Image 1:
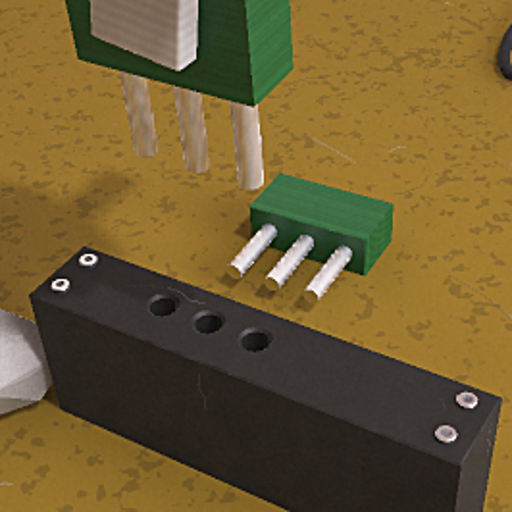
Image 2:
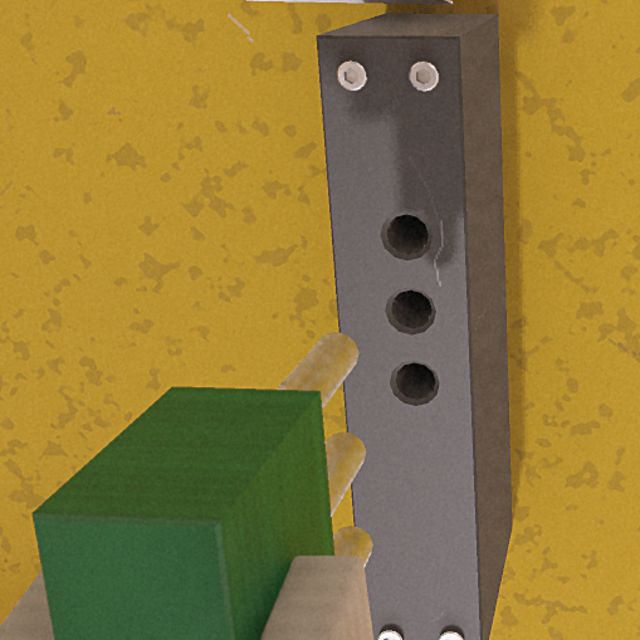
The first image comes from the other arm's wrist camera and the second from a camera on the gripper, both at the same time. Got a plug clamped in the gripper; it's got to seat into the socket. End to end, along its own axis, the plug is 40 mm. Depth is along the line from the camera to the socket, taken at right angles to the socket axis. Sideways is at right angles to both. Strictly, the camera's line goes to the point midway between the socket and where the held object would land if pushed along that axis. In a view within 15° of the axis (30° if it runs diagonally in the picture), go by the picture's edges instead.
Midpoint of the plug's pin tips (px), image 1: x=197, y=165
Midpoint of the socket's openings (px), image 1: x=208, y=321
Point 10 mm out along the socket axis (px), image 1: x=204, y=286
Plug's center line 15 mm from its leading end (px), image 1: x=188, y=96
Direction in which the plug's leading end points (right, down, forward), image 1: [0.06, 0.67, 0.74]
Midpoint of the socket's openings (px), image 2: x=410, y=311
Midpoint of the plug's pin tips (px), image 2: x=345, y=450
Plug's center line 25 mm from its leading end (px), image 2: x=248, y=603
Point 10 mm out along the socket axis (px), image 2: x=394, y=338
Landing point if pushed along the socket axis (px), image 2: x=421, y=315
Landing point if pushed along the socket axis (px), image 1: x=214, y=318
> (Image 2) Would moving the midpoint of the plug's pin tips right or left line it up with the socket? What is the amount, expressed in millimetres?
Left, 1.7 mm
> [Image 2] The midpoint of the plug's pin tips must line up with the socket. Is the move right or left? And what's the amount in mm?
Left, 1.7 mm
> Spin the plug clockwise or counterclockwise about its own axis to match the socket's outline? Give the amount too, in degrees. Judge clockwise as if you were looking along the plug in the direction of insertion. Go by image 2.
Clockwise, 0.2°
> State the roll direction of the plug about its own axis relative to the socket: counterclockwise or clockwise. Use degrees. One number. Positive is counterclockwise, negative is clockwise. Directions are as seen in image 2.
0.2
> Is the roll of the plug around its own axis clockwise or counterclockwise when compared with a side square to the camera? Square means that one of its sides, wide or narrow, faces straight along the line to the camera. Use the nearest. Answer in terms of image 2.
Counterclockwise
